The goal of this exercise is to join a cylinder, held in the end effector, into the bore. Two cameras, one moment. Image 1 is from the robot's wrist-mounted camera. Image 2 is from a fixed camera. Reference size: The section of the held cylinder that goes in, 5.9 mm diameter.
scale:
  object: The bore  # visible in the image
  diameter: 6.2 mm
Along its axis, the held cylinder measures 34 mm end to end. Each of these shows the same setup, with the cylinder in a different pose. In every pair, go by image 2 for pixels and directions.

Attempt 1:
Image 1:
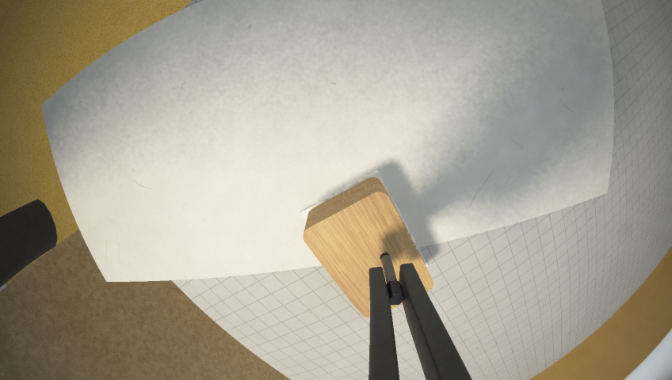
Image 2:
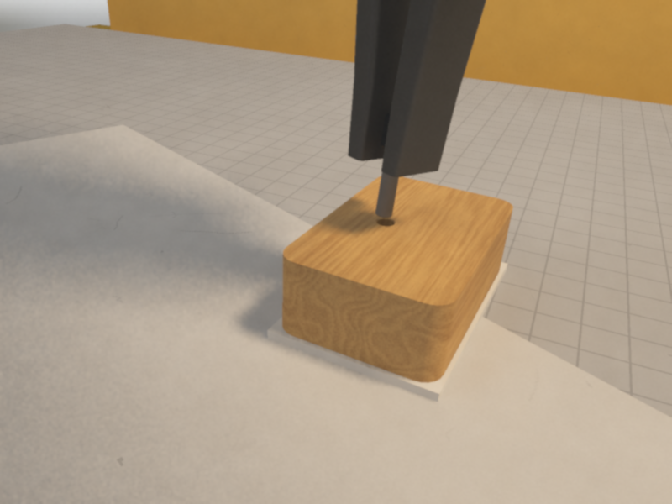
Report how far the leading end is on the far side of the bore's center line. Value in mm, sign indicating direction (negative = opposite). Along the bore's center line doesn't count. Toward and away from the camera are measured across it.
-0.9
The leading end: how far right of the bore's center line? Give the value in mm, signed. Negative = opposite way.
-0.9
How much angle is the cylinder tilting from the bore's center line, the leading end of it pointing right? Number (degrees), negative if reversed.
-4

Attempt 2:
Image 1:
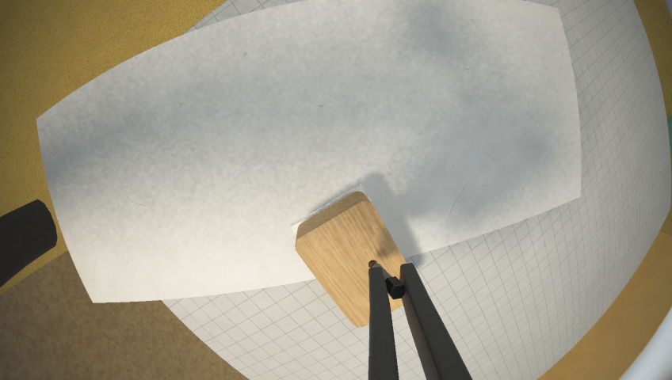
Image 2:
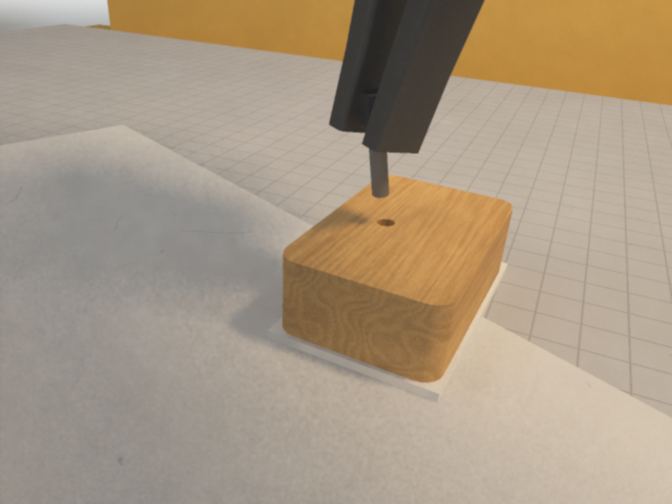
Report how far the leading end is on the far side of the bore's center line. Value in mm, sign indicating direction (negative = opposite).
-2.2
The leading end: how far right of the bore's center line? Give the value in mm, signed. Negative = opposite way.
-2.6
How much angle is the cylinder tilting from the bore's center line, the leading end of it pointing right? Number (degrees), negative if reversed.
+8
